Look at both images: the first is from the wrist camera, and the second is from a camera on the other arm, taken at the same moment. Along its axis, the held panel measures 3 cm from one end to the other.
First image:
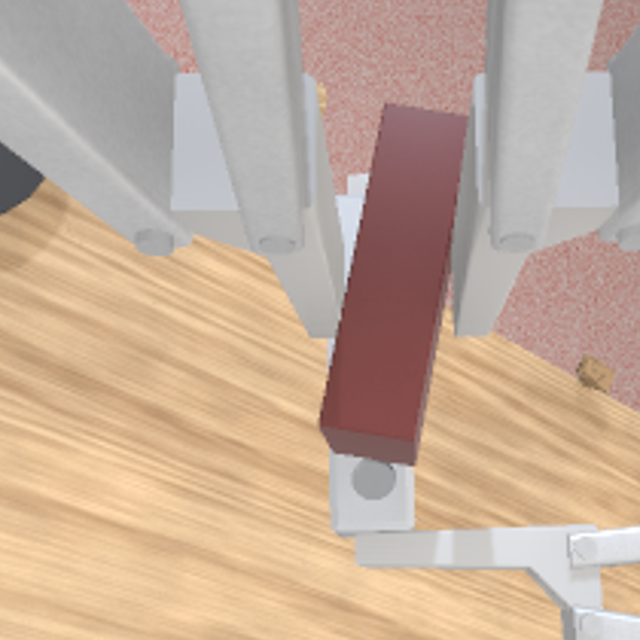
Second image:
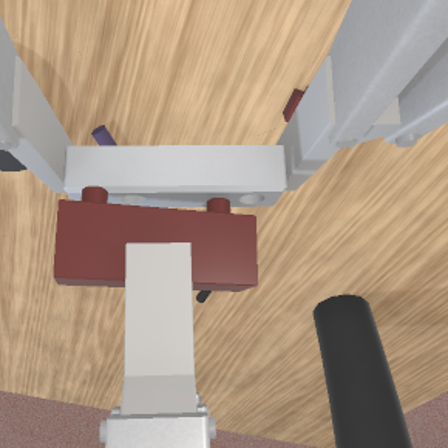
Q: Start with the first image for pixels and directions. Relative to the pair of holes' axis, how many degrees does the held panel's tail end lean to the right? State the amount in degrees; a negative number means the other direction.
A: -1

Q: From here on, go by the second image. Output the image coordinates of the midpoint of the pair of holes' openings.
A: [193, 199]

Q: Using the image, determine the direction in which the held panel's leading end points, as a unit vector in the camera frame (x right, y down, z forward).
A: [0.01, -0.98, 0.19]

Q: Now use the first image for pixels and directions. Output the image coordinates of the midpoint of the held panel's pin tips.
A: [403, 325]

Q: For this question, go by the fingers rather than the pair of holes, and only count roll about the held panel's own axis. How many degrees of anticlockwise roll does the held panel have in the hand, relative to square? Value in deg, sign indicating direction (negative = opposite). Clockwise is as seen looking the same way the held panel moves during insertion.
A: -11

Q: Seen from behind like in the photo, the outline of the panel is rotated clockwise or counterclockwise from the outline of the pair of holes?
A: clockwise

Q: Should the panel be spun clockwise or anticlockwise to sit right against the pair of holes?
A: anticlockwise

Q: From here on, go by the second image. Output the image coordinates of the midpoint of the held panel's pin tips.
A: [158, 195]

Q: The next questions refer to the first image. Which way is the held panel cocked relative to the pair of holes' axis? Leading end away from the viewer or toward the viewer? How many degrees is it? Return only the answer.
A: 1° toward

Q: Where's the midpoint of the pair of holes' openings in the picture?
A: [371, 381]

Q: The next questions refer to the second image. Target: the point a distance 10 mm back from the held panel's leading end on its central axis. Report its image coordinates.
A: [158, 225]

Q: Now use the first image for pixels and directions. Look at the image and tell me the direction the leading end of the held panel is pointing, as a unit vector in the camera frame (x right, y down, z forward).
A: [0.00, 0.20, 0.98]

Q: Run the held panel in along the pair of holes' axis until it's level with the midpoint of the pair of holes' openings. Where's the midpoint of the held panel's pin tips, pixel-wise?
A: [403, 327]

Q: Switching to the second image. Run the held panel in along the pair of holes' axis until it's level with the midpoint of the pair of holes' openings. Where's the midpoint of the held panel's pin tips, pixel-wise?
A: [158, 192]

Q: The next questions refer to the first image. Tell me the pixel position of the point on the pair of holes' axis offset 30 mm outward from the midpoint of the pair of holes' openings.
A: [364, 334]

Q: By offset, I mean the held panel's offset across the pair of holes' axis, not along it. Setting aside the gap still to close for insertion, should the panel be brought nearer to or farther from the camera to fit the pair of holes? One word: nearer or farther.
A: nearer

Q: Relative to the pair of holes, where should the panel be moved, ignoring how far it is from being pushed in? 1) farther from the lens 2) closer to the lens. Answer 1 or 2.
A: 2

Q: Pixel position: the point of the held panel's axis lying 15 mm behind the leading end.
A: [401, 297]

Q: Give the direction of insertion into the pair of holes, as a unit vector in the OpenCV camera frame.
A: [-0.03, 0.18, 0.98]

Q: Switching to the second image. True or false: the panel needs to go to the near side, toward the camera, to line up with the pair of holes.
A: False

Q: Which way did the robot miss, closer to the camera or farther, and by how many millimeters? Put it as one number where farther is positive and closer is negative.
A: -7.0 mm

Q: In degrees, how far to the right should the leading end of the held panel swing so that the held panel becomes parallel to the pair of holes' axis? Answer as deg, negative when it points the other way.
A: -1

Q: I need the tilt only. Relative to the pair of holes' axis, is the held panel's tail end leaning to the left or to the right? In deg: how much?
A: 1° left
